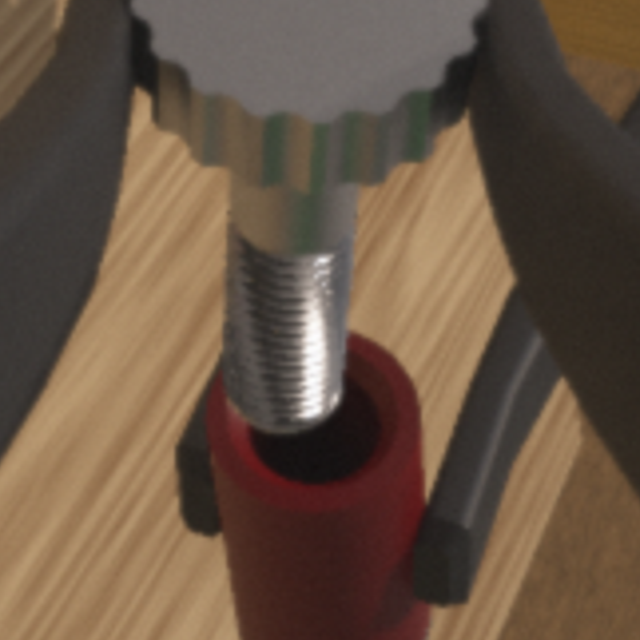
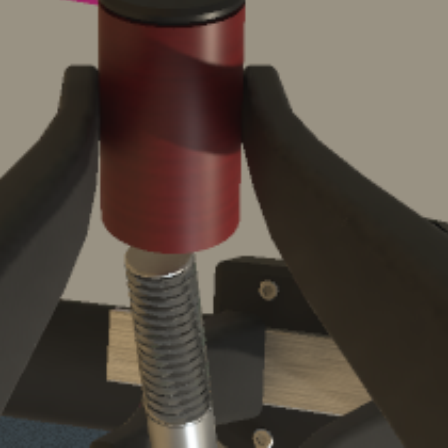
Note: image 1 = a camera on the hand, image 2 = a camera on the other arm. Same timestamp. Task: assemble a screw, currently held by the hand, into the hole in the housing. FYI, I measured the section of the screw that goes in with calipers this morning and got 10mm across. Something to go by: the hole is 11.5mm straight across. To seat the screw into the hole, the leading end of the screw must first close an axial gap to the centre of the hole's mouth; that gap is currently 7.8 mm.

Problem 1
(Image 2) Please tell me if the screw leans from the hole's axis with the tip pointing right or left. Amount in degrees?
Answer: 6 deg left
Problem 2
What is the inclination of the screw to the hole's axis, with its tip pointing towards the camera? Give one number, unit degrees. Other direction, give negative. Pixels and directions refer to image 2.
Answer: 1
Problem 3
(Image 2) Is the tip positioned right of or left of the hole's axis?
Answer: Left
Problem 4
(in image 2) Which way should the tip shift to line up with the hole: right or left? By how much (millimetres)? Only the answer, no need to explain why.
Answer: 1 mm right
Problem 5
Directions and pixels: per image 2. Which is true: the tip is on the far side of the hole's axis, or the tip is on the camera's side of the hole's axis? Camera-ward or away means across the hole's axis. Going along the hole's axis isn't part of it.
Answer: Far side
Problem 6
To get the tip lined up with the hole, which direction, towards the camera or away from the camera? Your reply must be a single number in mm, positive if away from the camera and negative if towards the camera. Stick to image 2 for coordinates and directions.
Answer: -3
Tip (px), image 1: (281, 382)
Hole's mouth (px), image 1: (312, 415)
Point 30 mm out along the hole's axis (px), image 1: (289, 191)
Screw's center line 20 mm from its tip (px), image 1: (290, 242)
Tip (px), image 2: (158, 253)
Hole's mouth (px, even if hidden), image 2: (169, 214)
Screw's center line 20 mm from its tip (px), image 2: (174, 372)
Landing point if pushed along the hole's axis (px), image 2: (159, 203)
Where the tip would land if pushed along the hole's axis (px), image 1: (287, 436)
